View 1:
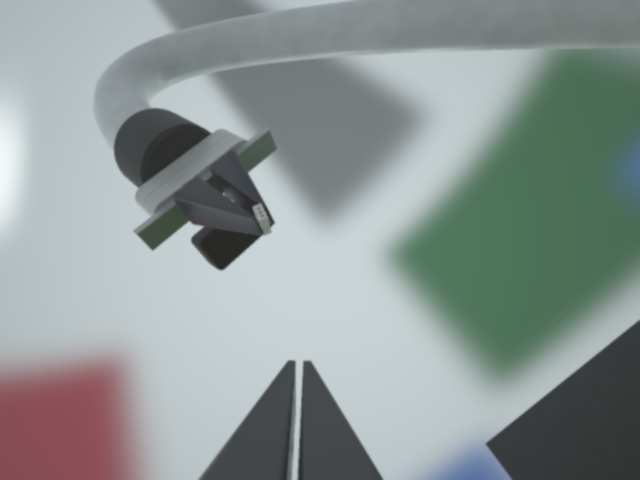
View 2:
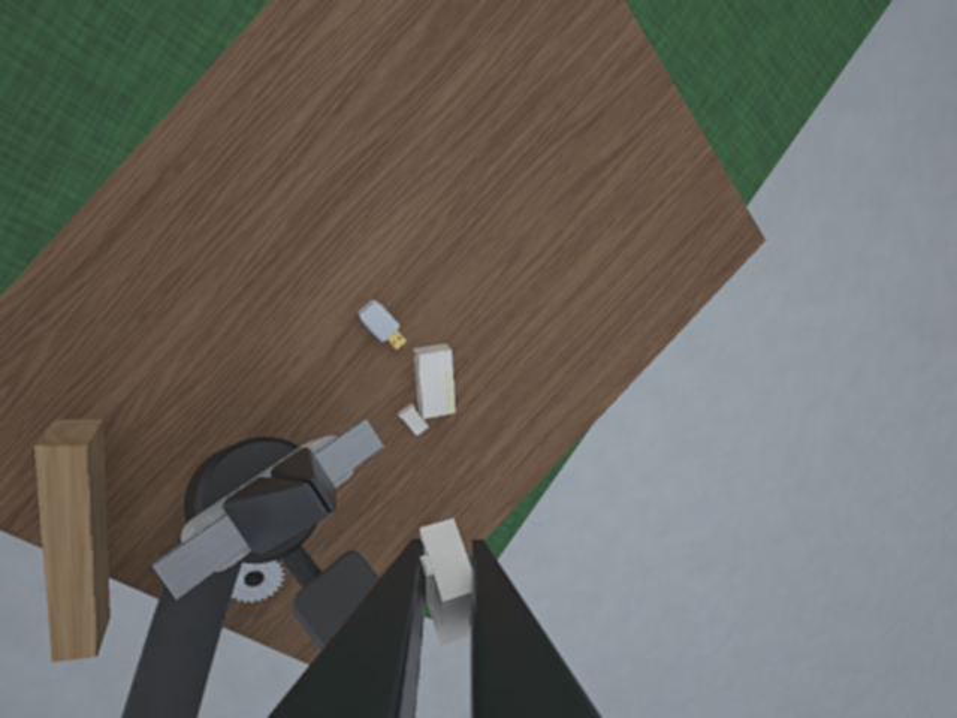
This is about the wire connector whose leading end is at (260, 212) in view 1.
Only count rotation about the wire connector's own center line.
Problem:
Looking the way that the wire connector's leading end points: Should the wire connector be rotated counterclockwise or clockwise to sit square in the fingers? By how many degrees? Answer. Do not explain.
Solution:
20° clockwise
